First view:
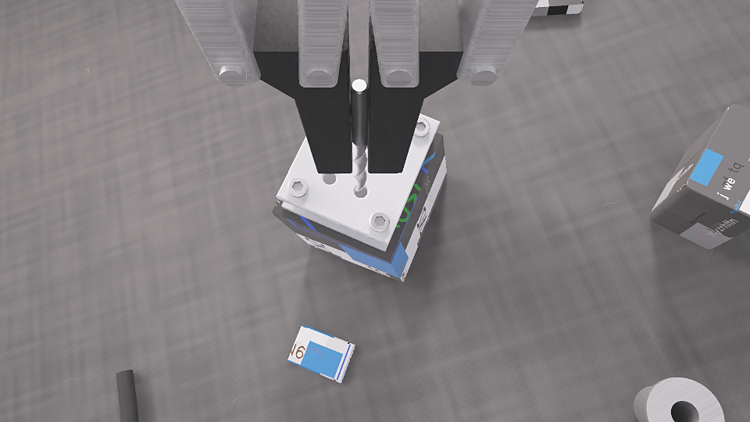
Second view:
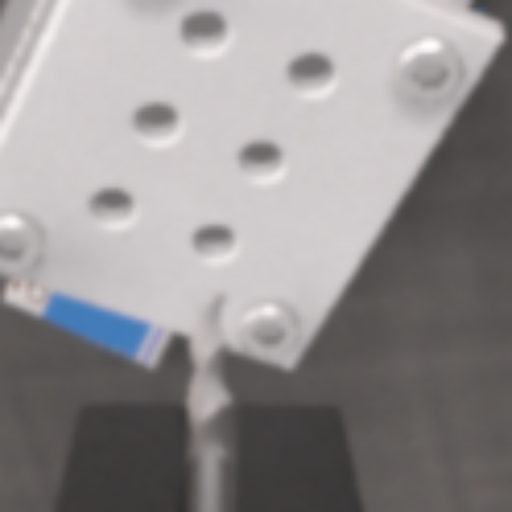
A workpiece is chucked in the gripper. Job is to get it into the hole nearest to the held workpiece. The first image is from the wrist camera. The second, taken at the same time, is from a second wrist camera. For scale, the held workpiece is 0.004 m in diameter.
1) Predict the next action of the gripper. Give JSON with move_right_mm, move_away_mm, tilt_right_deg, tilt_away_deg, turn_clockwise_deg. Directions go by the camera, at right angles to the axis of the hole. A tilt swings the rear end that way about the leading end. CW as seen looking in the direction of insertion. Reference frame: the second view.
{"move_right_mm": 0.4, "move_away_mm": -1.0, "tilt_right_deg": 1, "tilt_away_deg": 9, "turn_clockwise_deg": 0}
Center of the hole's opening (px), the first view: [360, 191]
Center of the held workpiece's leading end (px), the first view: [360, 187]
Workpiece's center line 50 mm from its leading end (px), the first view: [359, 88]
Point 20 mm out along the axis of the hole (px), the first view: [362, 172]
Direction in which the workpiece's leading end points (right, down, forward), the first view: [-0.03, 0.38, 0.92]
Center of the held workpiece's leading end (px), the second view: [211, 303]
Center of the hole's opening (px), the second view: [214, 244]
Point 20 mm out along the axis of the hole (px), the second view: [216, 374]
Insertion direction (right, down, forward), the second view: [-0.05, -0.55, 0.83]
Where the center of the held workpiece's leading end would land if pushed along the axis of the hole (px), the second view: [211, 252]
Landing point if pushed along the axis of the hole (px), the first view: [359, 194]
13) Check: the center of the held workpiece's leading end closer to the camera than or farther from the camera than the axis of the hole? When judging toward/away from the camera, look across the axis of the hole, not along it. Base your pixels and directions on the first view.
Closer
